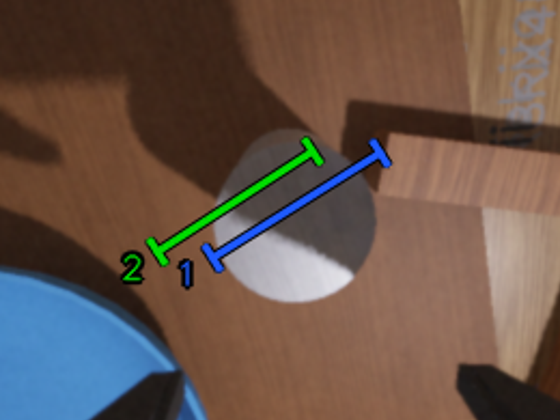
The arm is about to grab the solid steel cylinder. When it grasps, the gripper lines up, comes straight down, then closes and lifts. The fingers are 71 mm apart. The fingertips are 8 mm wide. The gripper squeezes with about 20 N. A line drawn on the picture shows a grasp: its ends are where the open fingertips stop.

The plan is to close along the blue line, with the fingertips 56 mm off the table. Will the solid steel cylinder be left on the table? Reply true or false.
false
